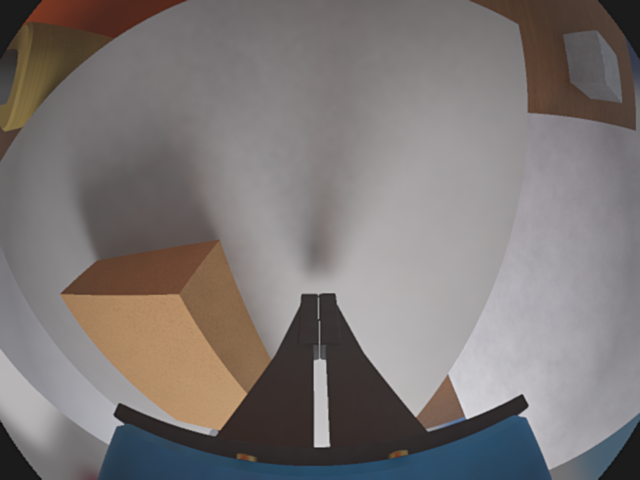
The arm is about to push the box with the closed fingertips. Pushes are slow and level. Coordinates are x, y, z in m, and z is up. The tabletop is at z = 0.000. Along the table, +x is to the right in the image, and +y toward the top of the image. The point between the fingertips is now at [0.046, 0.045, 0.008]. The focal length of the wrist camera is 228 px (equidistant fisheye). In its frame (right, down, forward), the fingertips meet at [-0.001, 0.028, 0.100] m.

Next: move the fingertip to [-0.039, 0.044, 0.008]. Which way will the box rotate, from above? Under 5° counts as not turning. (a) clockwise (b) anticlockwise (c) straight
b
